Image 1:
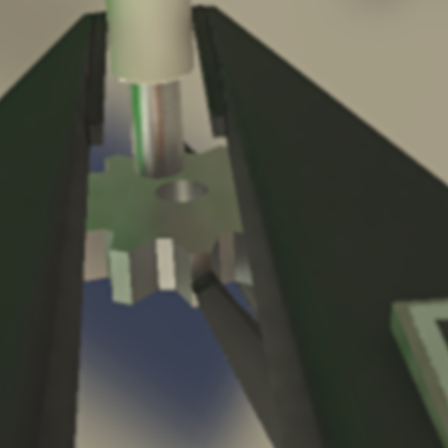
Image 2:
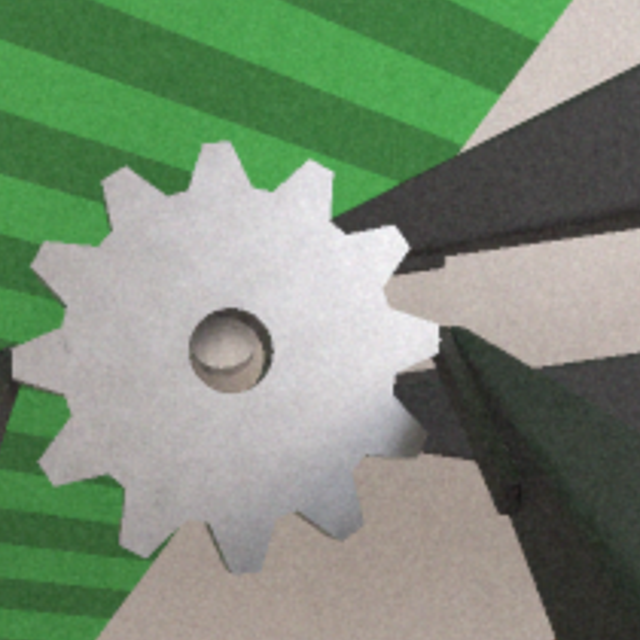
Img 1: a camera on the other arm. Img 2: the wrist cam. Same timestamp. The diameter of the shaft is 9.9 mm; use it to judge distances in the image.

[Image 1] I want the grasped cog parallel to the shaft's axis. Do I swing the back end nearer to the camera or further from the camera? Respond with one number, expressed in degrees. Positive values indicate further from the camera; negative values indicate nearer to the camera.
6
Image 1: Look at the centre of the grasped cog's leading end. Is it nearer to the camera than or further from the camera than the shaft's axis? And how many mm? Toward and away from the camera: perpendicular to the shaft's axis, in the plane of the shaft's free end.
Further, 0.3 mm
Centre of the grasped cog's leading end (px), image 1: (181, 190)
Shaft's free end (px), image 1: (159, 166)
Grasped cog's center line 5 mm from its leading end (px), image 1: (183, 215)
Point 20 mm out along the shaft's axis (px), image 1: (165, 259)
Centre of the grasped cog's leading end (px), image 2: (223, 357)
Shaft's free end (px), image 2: (222, 330)
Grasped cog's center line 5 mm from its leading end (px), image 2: (227, 353)
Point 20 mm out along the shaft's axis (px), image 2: (220, 313)
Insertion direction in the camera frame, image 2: [-0.01, 0.18, 0.98]
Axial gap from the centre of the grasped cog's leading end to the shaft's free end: 5.6 mm
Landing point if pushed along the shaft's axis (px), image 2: (223, 360)
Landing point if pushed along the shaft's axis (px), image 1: (179, 164)
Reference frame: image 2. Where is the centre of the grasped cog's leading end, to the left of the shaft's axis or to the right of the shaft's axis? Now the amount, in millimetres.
Right, 0.2 mm
